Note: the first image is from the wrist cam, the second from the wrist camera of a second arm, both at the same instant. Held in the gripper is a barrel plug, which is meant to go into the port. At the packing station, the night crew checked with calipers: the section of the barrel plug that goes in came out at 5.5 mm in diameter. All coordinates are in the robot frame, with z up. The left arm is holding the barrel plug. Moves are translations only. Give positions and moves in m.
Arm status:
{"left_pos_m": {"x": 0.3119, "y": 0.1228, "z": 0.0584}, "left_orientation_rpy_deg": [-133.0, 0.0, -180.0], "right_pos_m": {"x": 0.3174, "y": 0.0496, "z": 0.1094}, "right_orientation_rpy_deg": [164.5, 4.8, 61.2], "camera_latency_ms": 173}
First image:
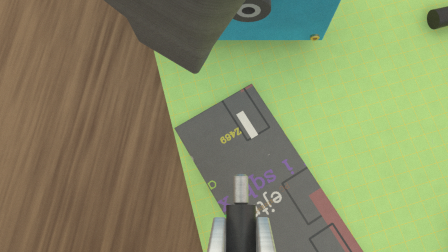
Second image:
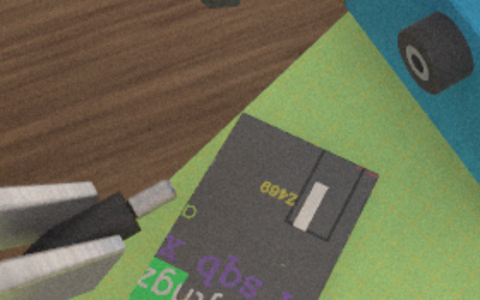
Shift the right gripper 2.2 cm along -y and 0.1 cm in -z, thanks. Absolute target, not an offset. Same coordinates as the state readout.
{"x": 0.3174, "y": 0.0276, "z": 0.1084}
